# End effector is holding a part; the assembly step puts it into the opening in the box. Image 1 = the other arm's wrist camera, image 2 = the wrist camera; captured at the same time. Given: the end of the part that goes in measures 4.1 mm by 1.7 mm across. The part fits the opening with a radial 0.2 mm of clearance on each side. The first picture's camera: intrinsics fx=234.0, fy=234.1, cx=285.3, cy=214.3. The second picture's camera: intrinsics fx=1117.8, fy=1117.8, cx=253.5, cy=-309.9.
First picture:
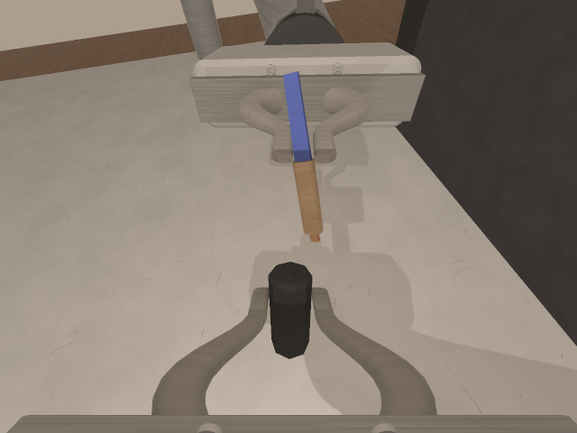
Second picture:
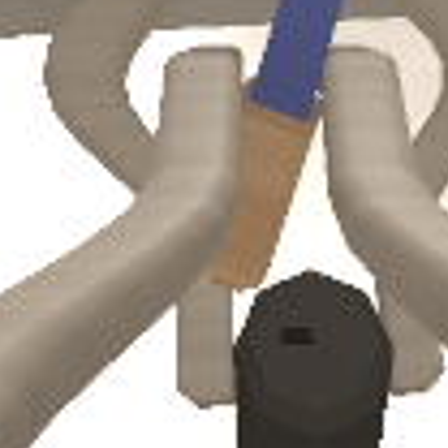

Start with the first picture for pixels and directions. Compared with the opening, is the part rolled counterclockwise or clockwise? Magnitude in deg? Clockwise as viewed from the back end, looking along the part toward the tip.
Can't tell exactly from this view: somewhere between 26° clockwise and 4° counterclockwise. I'd look again from closer, or from another side.

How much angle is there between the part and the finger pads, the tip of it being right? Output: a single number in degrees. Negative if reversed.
10

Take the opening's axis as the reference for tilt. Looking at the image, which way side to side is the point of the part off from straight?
Right

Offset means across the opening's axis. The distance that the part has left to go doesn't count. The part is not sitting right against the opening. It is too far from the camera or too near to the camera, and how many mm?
Too far from the camera, by 2.0 mm.

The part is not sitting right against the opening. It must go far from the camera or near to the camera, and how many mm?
Near to the camera, by 2.0 mm.
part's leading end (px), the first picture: (314, 241)
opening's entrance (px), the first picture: (295, 273)
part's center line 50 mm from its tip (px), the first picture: (296, 114)
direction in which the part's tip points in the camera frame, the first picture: [0.17, 0.90, 0.41]
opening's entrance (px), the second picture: (296, 336)
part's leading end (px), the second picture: (228, 281)
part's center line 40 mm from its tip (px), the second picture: (291, 67)
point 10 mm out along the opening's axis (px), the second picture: (297, 294)
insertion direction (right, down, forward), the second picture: [0.00, 0.83, 0.57]
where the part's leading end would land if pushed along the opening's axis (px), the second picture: (230, 350)
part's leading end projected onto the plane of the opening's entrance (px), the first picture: (313, 271)
